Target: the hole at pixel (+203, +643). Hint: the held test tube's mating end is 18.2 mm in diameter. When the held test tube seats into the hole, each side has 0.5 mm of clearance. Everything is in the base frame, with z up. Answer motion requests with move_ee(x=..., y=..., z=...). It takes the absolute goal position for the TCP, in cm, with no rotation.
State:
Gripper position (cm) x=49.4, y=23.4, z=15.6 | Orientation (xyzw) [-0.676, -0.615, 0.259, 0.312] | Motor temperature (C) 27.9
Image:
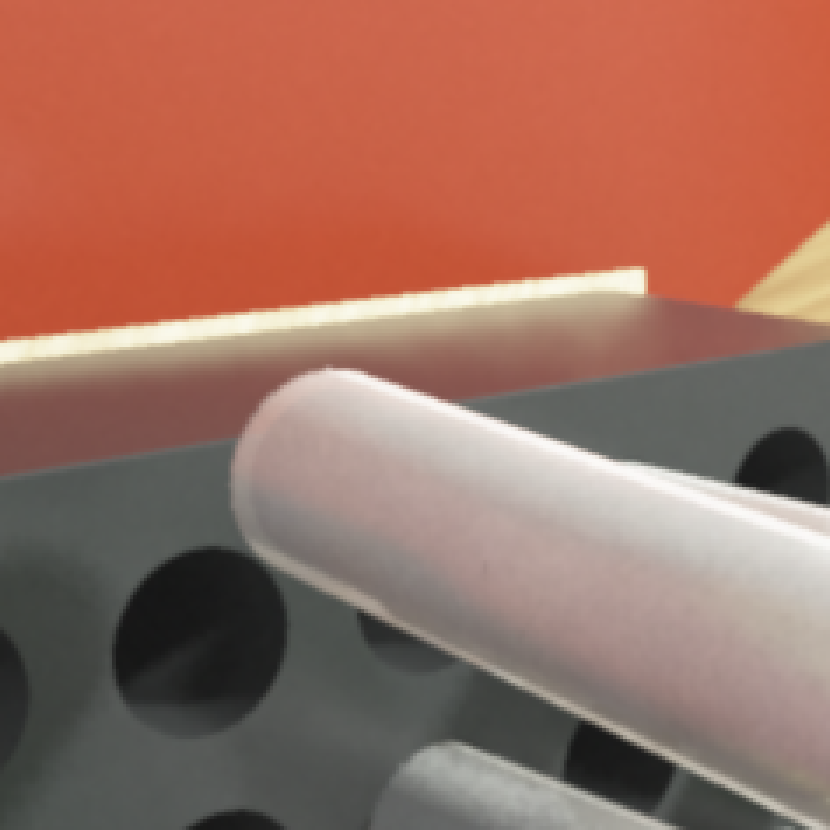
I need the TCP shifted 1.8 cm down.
move_ee(x=49.4, y=23.4, z=13.8)
